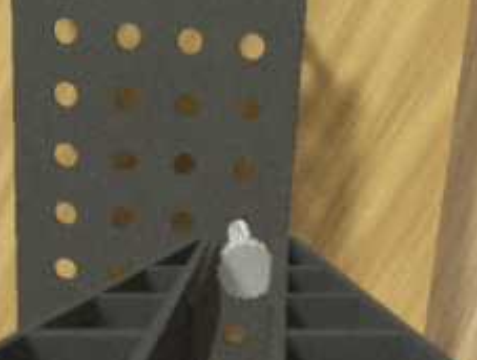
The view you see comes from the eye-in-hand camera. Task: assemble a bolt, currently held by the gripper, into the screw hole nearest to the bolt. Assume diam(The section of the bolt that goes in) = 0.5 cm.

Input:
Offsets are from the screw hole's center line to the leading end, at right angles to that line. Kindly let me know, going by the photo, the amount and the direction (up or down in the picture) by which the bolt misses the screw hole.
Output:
Up, 3.5 mm
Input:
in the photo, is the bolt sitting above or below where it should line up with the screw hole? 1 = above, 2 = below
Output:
1
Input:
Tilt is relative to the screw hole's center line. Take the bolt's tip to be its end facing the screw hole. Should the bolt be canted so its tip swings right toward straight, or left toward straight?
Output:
Right
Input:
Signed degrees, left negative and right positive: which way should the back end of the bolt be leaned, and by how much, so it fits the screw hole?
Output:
-5.5°
